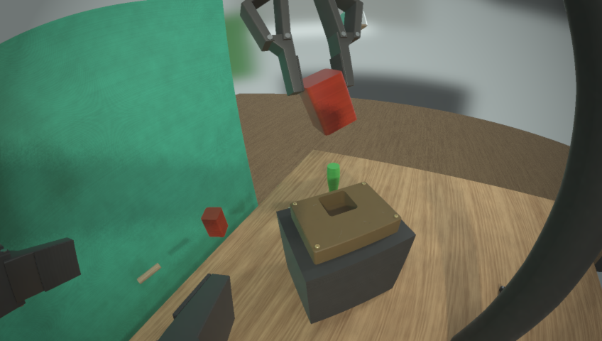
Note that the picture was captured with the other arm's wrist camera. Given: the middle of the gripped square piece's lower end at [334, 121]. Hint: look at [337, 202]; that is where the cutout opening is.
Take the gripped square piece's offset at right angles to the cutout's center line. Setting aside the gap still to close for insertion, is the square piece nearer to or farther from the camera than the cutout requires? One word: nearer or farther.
farther
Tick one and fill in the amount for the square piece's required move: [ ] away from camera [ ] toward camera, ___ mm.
Toward camera, 9.7 mm
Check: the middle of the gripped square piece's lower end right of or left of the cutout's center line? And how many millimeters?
4.5 mm left
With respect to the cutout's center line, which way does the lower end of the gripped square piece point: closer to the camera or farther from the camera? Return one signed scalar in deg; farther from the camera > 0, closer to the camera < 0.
8
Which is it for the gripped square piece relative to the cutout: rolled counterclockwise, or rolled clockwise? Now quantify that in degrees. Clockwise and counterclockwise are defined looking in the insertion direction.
0°
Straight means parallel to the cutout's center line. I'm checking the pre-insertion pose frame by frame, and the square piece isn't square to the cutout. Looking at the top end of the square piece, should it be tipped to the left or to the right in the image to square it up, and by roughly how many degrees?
To the right, about 17°
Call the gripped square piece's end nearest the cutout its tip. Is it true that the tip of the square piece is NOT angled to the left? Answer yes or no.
yes
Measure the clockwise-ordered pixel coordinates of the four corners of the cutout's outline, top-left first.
[317, 198], [344, 190], [358, 207], [330, 217]
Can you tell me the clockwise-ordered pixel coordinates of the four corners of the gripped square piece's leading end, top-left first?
[311, 124], [340, 109], [358, 118], [326, 136]
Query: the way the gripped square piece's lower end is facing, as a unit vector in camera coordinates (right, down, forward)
[0.38, 0.73, 0.57]
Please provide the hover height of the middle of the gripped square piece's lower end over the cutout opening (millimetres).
93.4
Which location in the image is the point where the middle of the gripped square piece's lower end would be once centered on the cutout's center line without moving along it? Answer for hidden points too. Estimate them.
[338, 125]
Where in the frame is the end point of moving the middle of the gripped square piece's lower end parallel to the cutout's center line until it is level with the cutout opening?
[333, 197]
